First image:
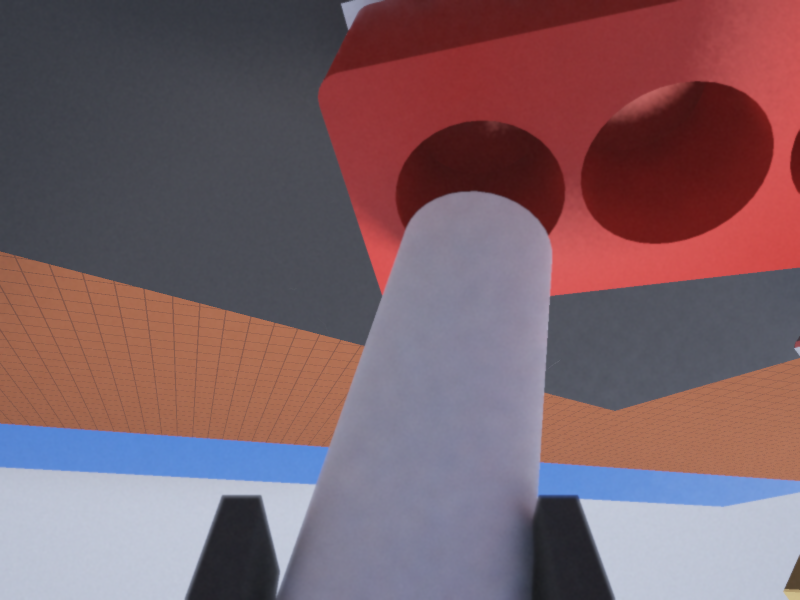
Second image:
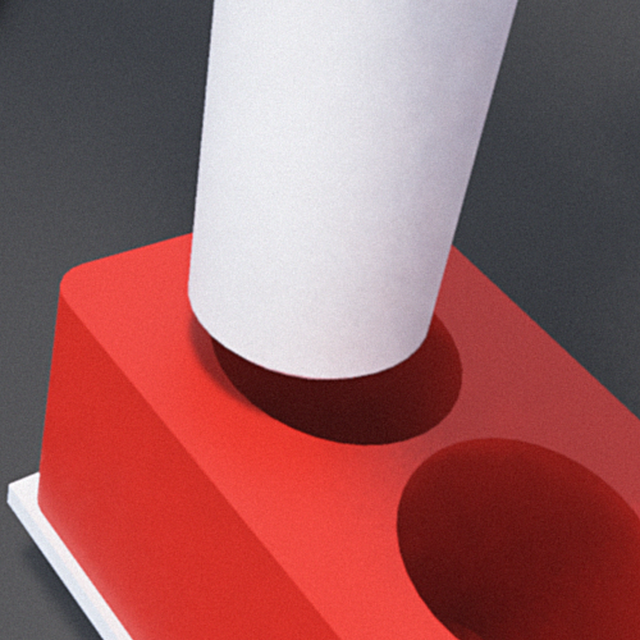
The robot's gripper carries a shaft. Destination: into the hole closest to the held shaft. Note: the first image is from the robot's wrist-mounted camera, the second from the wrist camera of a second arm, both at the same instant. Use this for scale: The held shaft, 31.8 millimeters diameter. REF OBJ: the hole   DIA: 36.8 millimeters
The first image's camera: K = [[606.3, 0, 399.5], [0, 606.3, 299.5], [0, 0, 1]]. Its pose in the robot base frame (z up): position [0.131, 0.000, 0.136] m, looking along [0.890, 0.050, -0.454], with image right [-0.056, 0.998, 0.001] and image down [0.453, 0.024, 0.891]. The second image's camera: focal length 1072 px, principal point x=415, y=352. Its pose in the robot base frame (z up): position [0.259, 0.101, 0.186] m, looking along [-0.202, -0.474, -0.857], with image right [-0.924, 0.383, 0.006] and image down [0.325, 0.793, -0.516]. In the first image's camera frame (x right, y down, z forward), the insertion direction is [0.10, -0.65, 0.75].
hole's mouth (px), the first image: x=478, y=200
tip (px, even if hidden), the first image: x=476, y=249
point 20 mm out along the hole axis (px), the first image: x=479, y=254
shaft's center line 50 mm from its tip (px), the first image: x=437, y=444
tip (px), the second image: x=309, y=309
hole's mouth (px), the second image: x=340, y=344
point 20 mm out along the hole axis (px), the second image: x=379, y=237
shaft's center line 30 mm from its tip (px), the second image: x=346, y=105
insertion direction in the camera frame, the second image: [-0.30, 0.69, 0.66]
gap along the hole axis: 8.4 mm
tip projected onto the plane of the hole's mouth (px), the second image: x=295, y=352
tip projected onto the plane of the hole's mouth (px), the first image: x=476, y=227
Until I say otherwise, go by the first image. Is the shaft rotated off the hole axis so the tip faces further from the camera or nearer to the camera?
nearer
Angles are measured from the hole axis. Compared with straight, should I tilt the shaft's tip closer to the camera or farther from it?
Farther from the camera.
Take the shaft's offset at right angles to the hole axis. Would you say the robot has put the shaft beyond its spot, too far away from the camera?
Yes
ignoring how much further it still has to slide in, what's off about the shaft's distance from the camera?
it's too far
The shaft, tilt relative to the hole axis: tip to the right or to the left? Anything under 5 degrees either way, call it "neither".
right
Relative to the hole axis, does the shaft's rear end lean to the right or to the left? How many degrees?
left, 7.1 degrees
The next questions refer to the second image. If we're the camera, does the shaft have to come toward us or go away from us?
away from us
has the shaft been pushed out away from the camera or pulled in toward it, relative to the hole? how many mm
pulled in toward the camera, 4.6 mm
